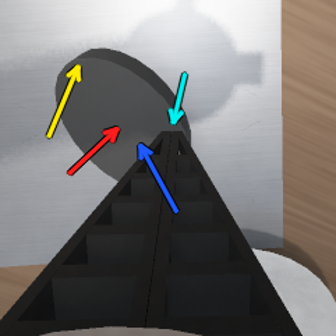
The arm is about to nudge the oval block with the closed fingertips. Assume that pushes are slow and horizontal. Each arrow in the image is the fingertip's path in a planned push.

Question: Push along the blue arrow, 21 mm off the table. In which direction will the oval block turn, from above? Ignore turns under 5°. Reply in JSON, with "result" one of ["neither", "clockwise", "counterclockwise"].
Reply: {"result": "neither"}
